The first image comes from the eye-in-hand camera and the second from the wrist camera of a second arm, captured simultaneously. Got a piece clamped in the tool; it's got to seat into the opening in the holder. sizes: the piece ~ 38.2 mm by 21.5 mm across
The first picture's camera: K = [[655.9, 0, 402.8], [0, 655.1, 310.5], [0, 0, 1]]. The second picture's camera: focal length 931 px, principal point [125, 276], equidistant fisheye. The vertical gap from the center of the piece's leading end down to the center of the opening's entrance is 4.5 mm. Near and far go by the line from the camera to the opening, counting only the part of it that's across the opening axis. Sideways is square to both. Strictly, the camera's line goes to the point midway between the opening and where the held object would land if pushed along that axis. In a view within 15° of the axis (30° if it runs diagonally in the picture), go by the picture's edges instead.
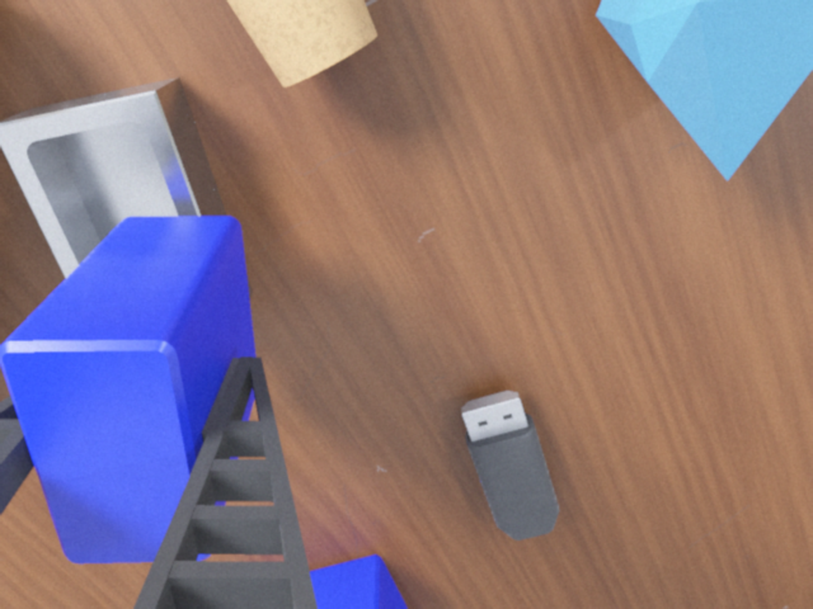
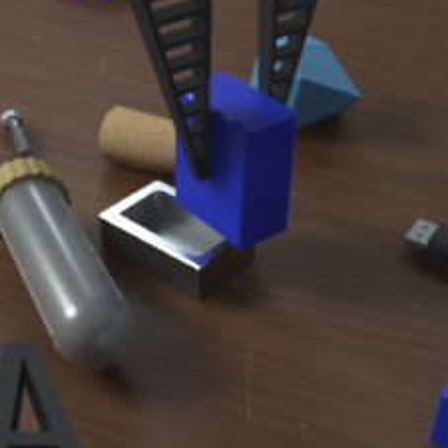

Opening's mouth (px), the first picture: [124, 233]
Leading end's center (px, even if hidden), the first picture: [195, 307]
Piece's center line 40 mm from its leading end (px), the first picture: [126, 441]
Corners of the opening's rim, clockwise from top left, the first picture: [21, 143], [141, 118], [214, 311], [109, 330]
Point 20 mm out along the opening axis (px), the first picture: [80, 278]
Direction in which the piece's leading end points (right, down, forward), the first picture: [-0.04, -0.47, 0.88]
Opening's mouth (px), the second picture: [177, 221]
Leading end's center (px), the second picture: [229, 215]
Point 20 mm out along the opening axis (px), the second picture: [176, 172]
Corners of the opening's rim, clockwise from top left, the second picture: [115, 213], [157, 188], [240, 228], [198, 257]
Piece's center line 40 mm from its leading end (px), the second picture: [234, 112]
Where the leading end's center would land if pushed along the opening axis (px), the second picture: [229, 226]
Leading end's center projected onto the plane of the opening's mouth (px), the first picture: [201, 297]

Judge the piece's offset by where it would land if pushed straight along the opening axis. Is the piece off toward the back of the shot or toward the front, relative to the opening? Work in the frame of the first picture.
Toward the back

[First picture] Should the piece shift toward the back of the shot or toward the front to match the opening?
Toward the front

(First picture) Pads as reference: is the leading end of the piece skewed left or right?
Left

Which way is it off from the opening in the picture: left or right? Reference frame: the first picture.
Right

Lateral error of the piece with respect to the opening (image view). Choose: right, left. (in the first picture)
Right

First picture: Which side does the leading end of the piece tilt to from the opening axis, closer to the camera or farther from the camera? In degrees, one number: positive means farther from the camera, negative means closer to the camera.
1

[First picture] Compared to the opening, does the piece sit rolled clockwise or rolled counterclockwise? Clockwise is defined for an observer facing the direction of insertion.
Clockwise

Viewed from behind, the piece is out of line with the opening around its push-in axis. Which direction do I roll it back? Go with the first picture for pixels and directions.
Counterclockwise

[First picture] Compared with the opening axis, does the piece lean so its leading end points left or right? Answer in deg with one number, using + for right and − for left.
-1
